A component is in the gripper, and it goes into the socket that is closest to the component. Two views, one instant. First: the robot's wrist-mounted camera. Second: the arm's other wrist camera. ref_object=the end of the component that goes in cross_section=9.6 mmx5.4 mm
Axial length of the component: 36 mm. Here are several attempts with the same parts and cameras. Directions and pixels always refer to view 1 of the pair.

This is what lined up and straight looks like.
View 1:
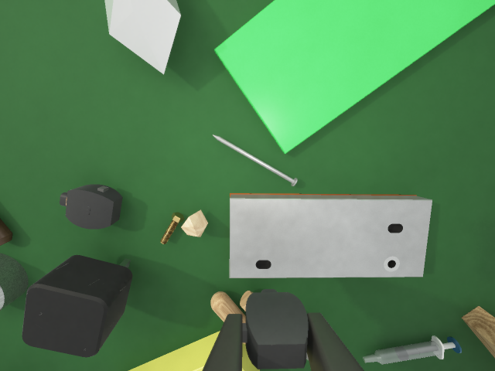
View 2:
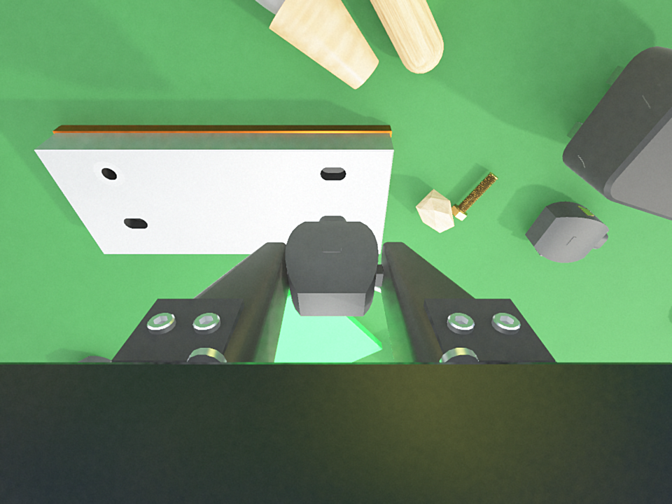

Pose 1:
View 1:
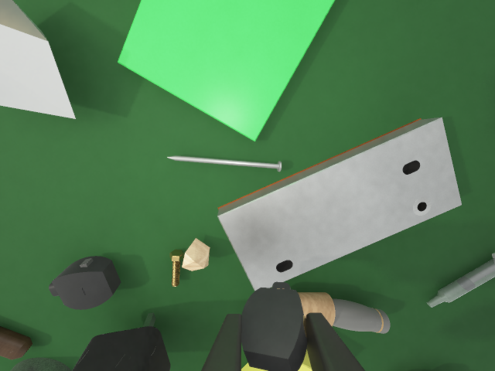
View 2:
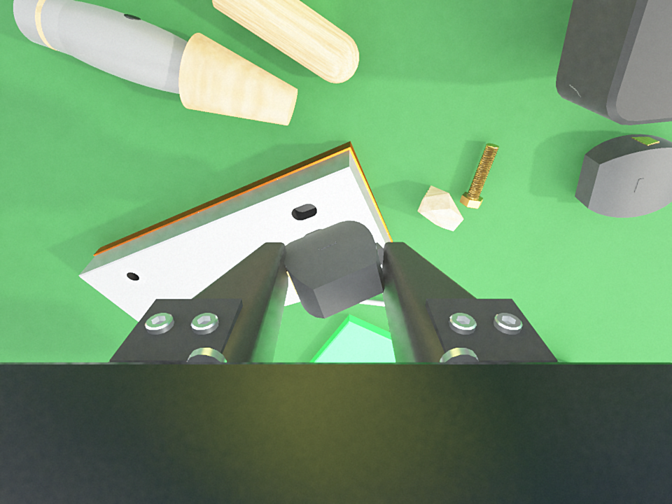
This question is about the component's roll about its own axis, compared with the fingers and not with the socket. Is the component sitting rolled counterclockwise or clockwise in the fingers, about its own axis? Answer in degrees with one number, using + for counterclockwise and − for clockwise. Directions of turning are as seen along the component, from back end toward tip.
16
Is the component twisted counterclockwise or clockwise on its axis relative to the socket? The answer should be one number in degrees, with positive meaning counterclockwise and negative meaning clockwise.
-11
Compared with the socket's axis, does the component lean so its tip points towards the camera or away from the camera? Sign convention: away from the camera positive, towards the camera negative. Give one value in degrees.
-6
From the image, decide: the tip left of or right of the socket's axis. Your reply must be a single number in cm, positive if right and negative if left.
-0.53
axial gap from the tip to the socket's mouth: 1.63 cm

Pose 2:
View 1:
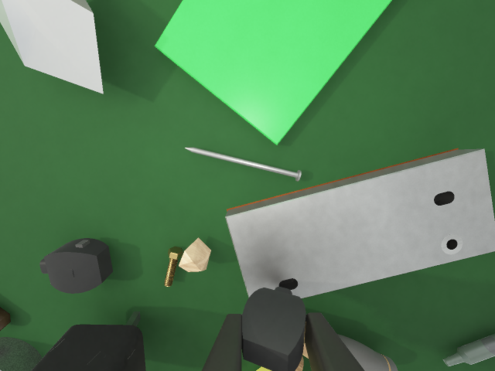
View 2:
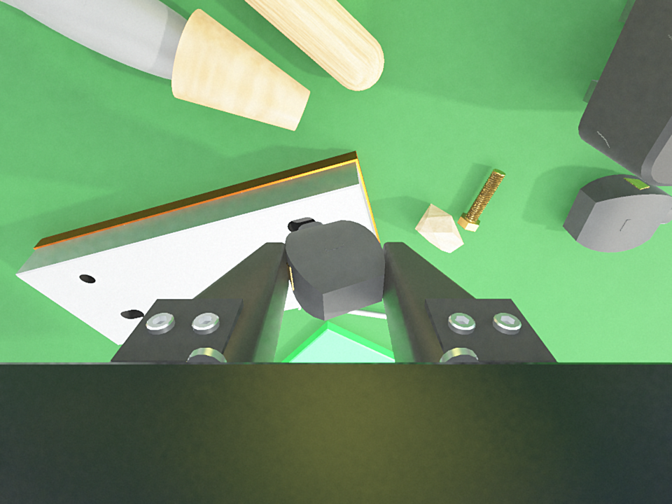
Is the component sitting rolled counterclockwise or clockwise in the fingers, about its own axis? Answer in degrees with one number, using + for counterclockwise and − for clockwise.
1
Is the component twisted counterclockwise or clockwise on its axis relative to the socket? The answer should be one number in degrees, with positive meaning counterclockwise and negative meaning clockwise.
-16
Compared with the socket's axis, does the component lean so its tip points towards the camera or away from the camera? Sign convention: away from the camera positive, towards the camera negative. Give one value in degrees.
-1
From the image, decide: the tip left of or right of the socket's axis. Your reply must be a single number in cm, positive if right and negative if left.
-0.35
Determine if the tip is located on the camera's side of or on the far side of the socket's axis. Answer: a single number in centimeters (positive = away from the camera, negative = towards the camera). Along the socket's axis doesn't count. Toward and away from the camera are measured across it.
0.06
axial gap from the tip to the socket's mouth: 0.38 cm

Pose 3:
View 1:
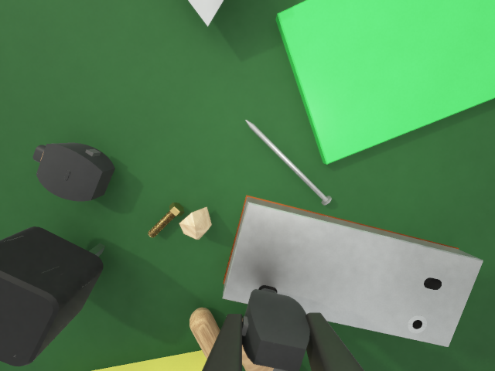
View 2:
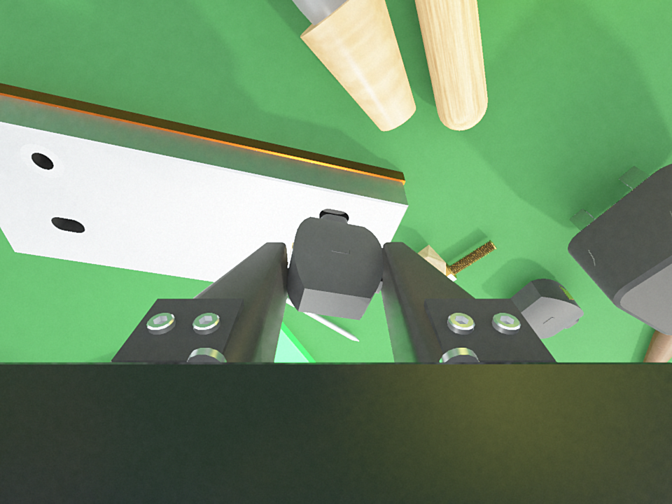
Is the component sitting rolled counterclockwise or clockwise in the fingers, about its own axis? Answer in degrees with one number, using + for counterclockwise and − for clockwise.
-14
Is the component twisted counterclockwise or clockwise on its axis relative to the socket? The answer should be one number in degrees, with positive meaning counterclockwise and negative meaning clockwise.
0
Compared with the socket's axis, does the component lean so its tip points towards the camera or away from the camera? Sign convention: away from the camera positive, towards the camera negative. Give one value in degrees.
0
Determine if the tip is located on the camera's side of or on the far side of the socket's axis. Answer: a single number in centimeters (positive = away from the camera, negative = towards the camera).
-0.02
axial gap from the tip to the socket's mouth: 0.19 cm

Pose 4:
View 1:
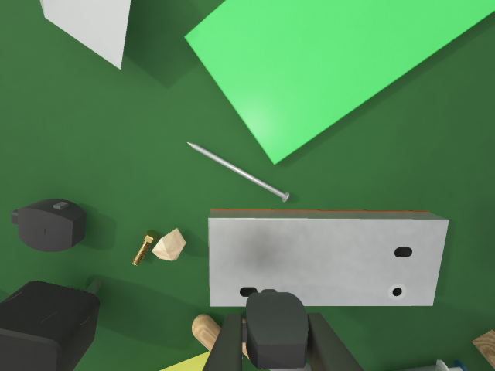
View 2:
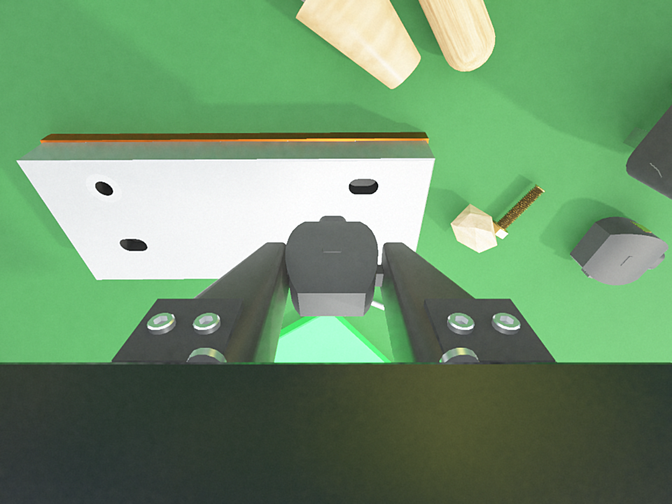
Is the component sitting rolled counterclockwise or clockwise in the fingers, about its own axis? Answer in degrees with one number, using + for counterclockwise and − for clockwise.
0
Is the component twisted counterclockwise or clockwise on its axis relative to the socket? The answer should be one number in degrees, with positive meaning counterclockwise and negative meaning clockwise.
0
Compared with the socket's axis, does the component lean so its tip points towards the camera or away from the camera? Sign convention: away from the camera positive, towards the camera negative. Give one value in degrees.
3
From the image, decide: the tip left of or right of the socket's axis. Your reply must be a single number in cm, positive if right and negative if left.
1.16
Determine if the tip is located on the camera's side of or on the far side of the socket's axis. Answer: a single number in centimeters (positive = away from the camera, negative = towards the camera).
-0.60
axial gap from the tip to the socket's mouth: 1.02 cm
